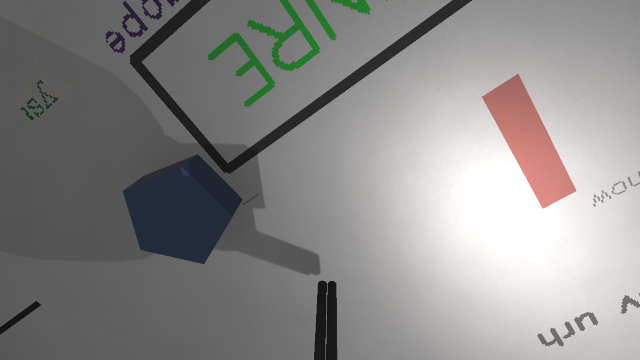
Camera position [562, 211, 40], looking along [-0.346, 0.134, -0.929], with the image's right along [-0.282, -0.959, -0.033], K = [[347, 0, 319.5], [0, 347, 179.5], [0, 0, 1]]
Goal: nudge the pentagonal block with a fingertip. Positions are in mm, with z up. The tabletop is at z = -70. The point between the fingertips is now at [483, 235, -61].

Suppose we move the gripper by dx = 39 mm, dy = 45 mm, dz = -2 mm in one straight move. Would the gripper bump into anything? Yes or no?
Yes

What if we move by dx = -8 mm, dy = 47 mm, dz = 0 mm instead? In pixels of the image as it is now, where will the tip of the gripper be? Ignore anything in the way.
[215, 329]
